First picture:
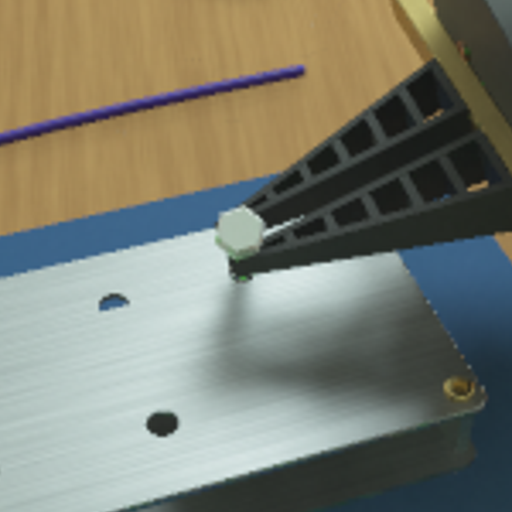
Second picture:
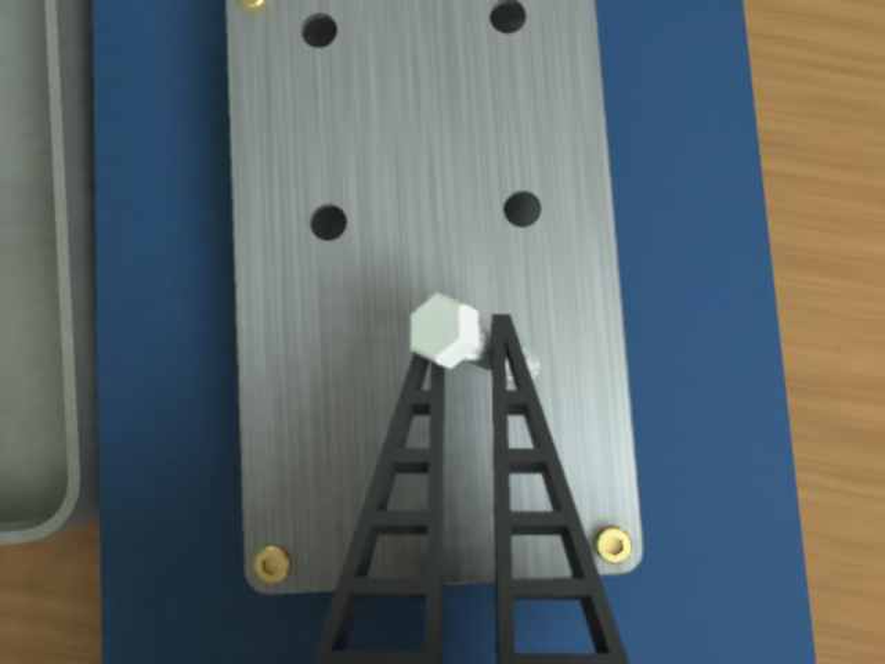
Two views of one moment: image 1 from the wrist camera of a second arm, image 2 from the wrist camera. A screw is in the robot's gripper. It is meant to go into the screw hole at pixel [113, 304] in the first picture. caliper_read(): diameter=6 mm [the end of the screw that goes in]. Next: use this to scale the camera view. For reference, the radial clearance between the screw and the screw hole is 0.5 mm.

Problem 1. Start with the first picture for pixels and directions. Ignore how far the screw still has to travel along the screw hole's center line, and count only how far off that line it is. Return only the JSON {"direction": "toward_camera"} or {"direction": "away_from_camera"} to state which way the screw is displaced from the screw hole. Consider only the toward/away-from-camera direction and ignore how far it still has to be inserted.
{"direction": "away_from_camera"}
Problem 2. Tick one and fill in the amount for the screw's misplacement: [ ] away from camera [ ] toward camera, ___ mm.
Away from camera, 6.4 mm
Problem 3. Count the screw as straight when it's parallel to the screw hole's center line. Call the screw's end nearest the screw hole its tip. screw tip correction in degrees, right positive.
-3
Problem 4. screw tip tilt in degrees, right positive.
3
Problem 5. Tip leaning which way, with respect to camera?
Away from the camera.
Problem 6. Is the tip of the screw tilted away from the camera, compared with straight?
Yes
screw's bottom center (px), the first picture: (241, 271)
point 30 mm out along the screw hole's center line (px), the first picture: (105, 203)
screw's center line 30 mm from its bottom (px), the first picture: (240, 231)
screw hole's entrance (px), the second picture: (522, 208)
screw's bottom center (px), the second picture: (524, 367)
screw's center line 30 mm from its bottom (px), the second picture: (439, 328)
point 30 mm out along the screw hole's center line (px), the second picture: (536, 157)
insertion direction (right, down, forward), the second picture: [0.03, 0.10, 0.99]
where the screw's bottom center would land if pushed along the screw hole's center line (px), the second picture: (523, 368)
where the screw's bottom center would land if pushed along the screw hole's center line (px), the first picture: (241, 279)
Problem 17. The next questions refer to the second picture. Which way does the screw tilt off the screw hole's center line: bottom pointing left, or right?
right
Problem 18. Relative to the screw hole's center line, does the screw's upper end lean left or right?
left
